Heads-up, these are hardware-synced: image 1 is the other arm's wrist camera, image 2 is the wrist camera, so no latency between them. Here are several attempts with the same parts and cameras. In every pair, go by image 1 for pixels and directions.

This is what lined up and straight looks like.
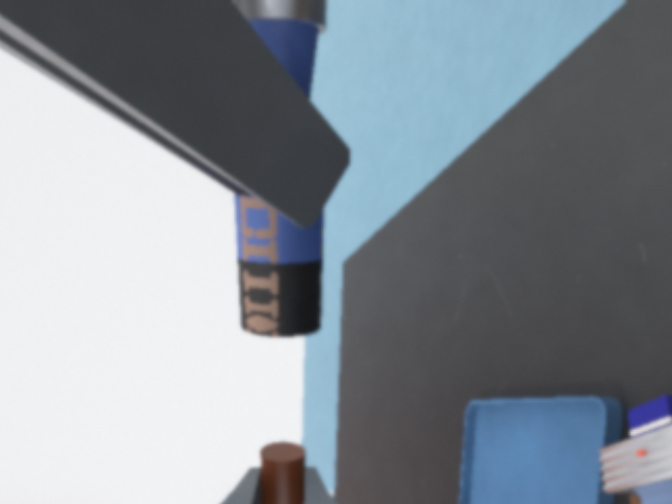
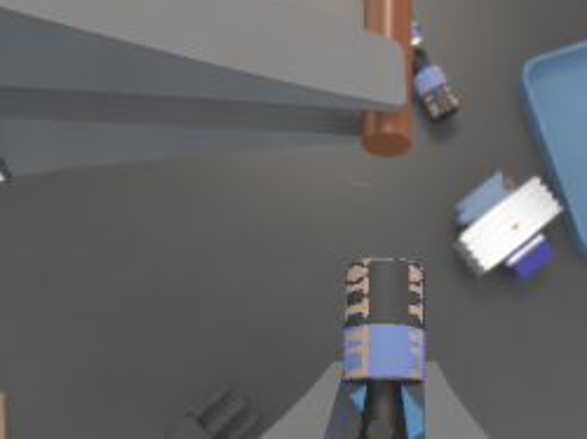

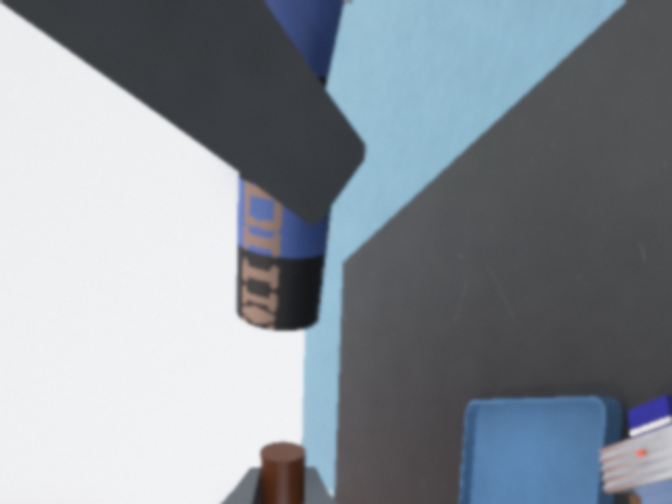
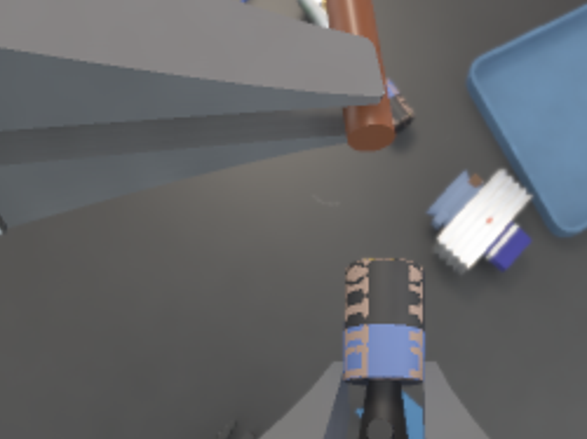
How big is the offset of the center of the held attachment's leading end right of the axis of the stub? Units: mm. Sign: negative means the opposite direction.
-0.7

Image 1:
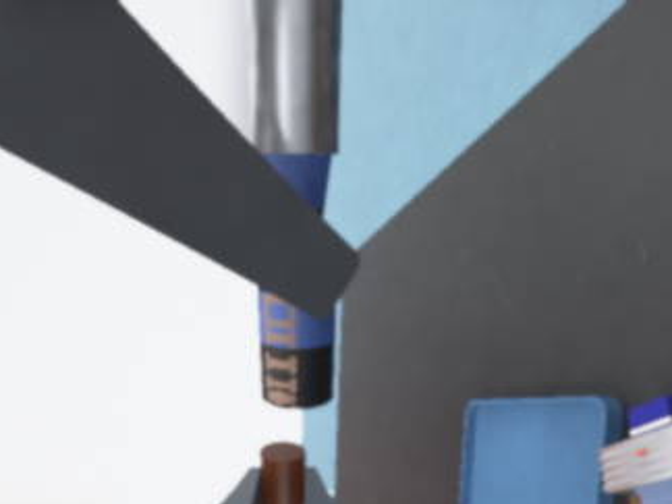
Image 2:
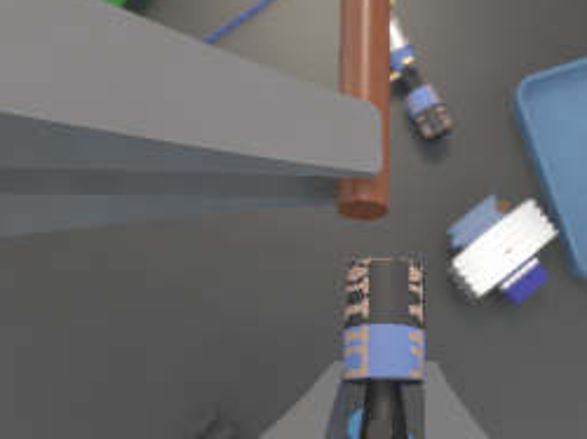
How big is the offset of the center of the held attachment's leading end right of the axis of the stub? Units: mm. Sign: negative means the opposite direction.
+3.6

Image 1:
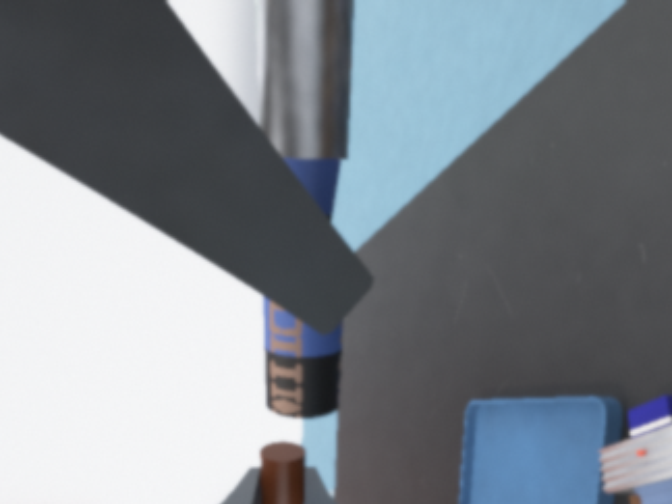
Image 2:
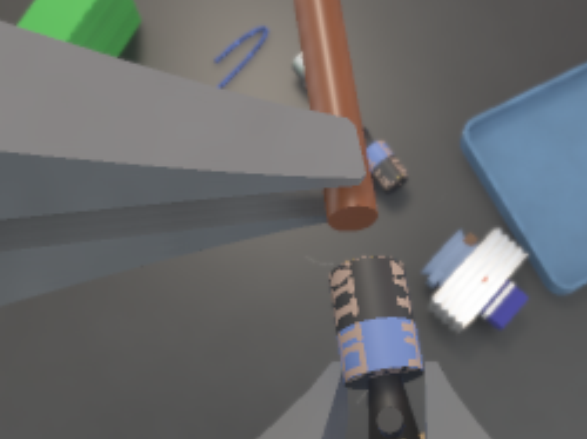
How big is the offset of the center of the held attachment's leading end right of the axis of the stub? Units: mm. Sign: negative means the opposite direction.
+4.6
